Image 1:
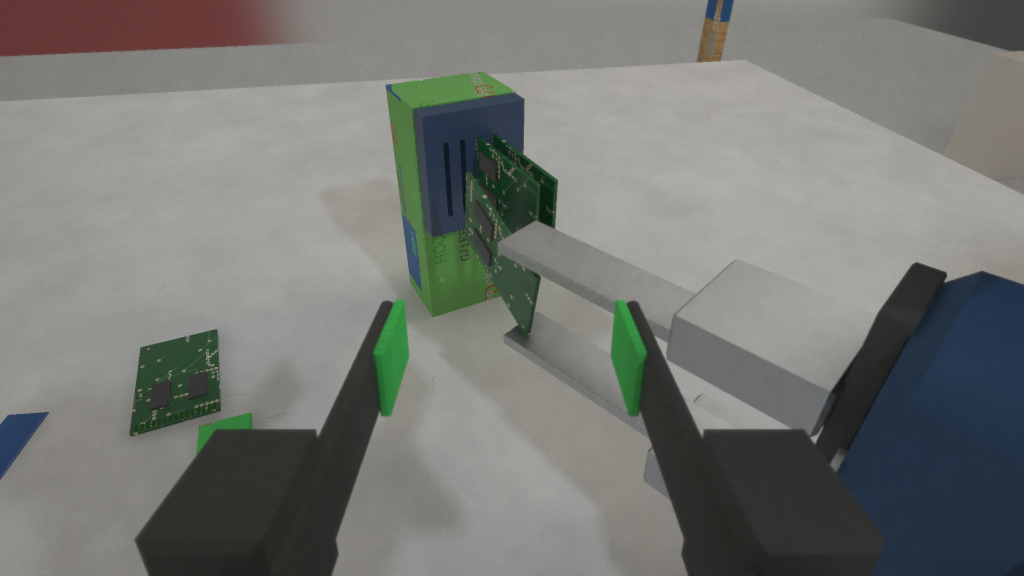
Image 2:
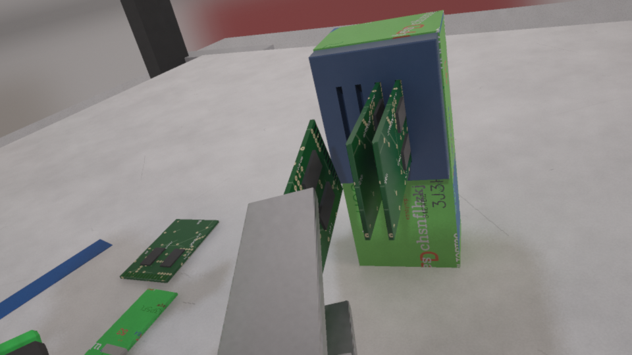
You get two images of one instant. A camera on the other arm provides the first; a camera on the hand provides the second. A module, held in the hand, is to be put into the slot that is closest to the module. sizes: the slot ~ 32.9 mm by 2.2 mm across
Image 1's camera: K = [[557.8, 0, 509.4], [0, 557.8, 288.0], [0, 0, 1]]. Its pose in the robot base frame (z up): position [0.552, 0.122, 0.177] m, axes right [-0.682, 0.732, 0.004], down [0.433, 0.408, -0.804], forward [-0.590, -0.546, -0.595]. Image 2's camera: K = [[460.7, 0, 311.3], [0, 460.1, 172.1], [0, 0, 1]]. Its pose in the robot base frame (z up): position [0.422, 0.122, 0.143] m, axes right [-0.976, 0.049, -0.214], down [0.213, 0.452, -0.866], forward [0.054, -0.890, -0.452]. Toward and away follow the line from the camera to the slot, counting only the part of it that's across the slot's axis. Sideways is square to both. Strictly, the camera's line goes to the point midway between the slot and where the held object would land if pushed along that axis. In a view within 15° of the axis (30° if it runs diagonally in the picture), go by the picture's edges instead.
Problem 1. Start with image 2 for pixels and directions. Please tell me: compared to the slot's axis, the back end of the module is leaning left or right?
right

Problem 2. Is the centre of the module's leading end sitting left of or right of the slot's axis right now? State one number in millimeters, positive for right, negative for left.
-1.3

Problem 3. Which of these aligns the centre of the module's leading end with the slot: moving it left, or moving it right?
right

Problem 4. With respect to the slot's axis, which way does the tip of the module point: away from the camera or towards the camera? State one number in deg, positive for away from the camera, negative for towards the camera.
-12

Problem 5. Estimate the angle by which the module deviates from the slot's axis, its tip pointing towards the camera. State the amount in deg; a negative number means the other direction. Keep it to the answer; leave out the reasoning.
+12

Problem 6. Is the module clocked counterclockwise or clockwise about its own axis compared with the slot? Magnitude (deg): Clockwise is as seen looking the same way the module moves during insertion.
counterclockwise, 3 degrees
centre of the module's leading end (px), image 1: (467, 205)
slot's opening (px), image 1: (448, 181)
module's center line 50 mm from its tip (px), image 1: (527, 300)
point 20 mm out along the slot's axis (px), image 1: (468, 201)
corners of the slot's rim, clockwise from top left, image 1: (443, 143), (448, 142), (453, 215), (448, 216)
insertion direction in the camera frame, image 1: [-0.46, -0.53, 0.71]
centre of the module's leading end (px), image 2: (327, 155)
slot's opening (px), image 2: (346, 127)
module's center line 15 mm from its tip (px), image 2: (318, 187)
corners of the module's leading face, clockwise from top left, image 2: (310, 119), (314, 118), (343, 188), (339, 188)
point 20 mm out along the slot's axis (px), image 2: (334, 152)
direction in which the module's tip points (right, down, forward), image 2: [0.22, -0.70, 0.68]
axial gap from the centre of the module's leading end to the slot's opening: 22.7 mm
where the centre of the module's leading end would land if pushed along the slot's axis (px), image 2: (342, 128)
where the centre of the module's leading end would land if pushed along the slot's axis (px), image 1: (444, 181)
